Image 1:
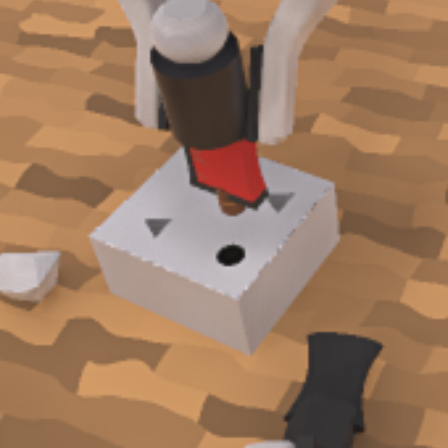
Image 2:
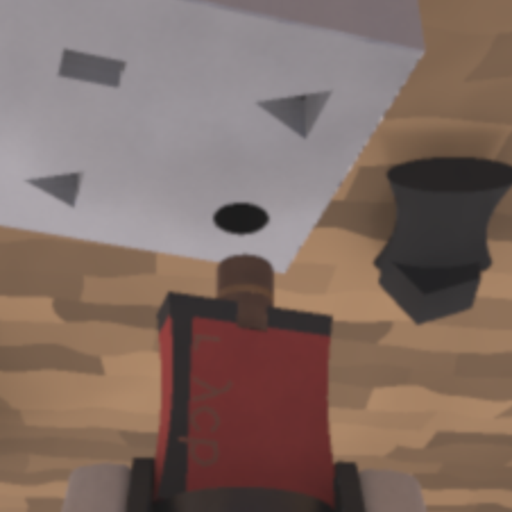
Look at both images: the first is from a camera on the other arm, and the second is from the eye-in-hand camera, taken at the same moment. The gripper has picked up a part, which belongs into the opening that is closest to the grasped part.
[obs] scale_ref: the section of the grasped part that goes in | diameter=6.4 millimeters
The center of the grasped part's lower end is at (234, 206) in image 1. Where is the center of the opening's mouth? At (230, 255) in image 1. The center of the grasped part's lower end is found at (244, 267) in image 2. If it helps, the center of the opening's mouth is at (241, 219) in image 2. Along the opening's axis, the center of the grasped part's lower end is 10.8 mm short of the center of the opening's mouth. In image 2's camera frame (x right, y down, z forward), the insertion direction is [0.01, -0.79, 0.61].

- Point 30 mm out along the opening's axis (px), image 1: (209, 162)
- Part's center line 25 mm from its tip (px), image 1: (214, 128)
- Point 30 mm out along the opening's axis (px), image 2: (239, 454)
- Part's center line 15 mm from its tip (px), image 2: (244, 395)
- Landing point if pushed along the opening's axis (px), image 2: (245, 190)
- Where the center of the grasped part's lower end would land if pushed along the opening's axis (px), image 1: (240, 237)
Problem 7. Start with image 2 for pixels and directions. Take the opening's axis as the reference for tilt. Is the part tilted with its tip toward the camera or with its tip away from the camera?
It's tilted 3.0° with its tip toward the camera.
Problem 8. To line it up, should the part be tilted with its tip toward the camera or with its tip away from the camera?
Tilt it 3.0° with its tip away from the camera.
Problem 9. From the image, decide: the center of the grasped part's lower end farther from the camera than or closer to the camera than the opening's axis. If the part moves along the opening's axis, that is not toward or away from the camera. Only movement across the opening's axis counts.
Closer
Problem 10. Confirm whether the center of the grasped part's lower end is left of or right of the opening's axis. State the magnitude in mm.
0 mm
